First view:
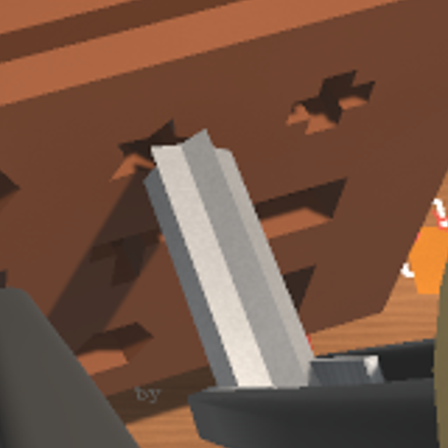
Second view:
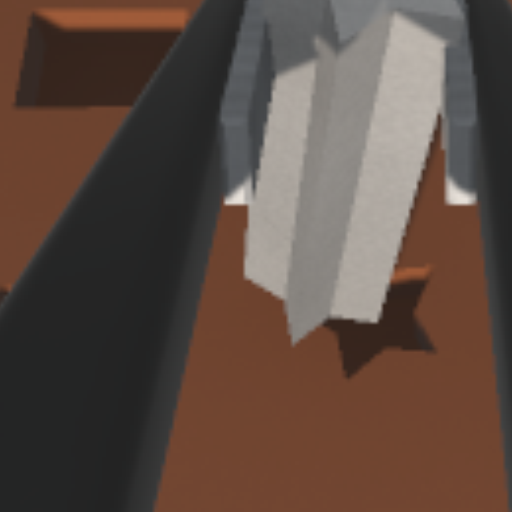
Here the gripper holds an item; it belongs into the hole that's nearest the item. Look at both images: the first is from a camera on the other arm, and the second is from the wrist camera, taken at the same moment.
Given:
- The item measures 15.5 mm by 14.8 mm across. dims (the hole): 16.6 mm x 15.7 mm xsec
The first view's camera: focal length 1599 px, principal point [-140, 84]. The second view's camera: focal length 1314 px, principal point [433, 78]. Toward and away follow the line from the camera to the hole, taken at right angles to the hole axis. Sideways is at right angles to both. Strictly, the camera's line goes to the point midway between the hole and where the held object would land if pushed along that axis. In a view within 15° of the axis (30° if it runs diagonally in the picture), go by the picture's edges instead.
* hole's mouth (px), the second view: [372, 308]

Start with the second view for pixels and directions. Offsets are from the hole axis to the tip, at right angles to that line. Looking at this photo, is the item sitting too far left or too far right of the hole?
It's sitting too far left.

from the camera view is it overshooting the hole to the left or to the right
to the left
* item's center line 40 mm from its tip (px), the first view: [263, 363]
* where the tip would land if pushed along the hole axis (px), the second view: [318, 283]
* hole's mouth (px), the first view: [152, 152]
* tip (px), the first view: [184, 158]
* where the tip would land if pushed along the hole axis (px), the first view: [181, 153]

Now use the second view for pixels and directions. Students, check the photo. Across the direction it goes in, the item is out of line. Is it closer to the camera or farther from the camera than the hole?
Farther

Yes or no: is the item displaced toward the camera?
No
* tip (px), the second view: [318, 279]
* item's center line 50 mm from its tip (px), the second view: [366, 16]

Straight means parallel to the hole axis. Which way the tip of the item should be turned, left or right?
It should be turned to the right.

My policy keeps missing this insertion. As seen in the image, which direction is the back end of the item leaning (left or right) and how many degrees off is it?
Right, 7 degrees
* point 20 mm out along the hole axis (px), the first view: [203, 247]
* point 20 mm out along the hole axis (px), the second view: [368, 226]
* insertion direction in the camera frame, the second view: [-0.02, 0.55, 0.84]
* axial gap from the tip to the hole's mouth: 1.0 mm

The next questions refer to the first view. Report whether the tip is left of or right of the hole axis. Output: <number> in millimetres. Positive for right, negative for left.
+4.2

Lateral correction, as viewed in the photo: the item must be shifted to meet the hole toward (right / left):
Left
